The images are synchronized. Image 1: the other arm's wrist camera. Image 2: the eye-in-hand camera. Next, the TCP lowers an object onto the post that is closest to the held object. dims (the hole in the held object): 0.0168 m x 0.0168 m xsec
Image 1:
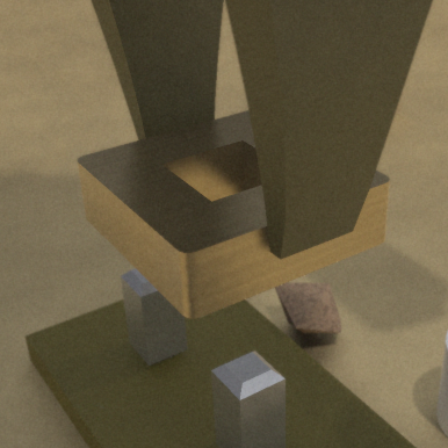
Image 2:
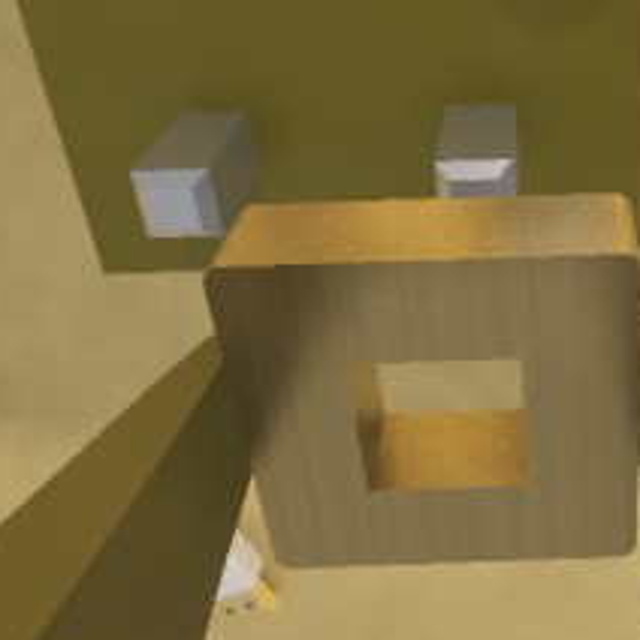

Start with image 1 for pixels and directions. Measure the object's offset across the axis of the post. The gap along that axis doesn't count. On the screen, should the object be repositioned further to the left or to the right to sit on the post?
It should be repositioned further to the right.
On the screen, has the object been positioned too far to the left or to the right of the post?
It has been positioned too far to the left.
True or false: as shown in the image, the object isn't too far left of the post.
False
